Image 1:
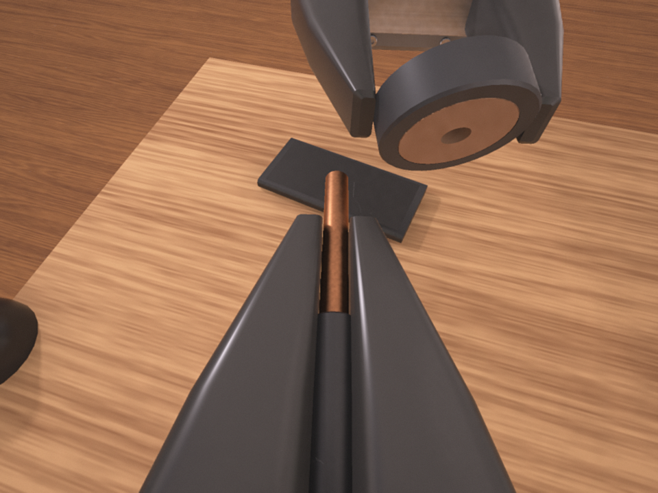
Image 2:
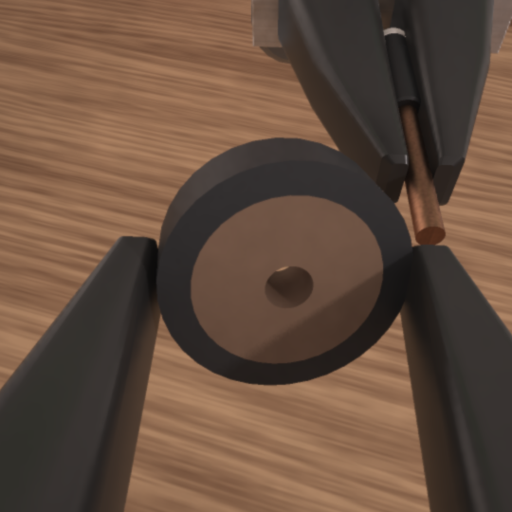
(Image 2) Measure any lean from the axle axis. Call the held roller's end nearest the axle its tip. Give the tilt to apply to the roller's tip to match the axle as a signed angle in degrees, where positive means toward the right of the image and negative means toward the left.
+14.5°
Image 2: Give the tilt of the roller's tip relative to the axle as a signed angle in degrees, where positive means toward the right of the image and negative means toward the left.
-14.5°
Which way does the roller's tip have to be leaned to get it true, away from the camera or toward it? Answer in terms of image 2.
Toward
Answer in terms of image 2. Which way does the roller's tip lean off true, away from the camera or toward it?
Away
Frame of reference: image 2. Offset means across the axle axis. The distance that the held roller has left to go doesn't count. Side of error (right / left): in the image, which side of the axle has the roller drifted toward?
Left
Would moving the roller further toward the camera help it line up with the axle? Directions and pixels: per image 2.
No
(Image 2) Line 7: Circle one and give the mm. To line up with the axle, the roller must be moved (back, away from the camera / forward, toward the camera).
Back, away from the camera, 14.0 mm
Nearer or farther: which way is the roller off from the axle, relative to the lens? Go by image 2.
Nearer
